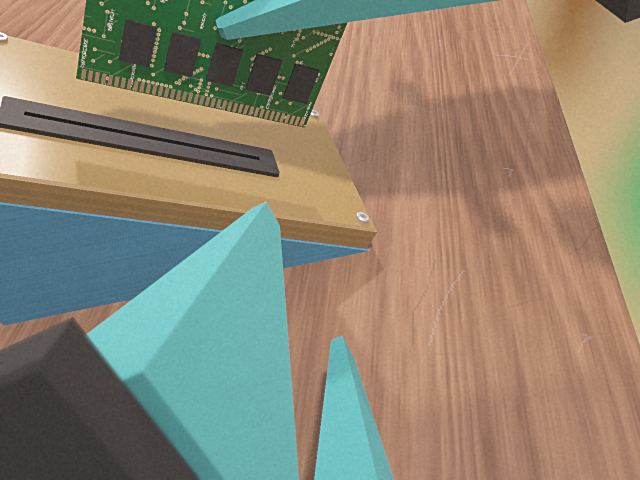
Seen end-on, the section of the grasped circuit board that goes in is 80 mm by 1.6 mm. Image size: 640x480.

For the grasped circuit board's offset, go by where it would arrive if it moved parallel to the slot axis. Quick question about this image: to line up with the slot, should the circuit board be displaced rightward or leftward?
It should be displaced leftward.

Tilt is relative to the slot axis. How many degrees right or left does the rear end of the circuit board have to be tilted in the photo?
1.7° right.

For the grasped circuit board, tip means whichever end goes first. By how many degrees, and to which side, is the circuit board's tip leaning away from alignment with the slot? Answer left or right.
1.7 degrees, right

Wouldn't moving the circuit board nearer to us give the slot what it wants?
Yes

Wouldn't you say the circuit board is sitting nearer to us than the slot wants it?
No
